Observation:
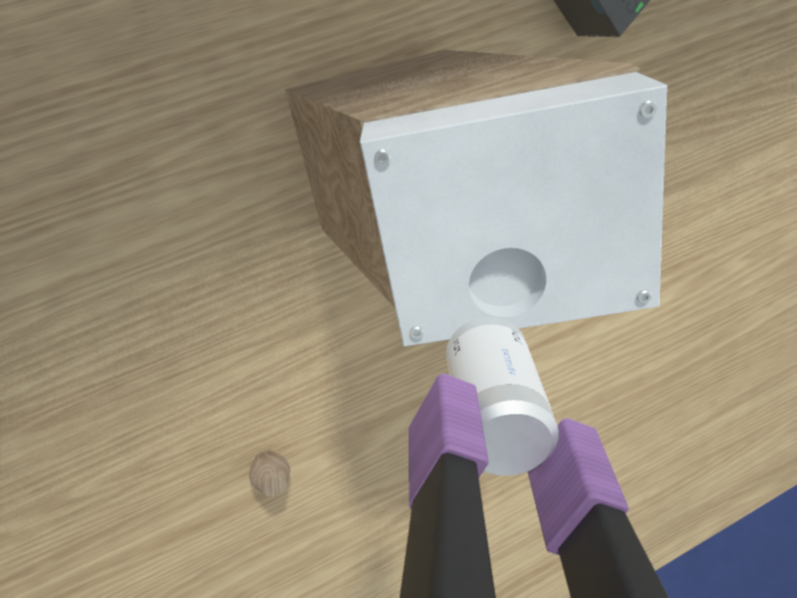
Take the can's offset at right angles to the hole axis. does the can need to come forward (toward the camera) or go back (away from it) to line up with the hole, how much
forward, 4.0 mm

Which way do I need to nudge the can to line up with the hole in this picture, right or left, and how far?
Right, 12.3 mm

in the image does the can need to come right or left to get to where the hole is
right
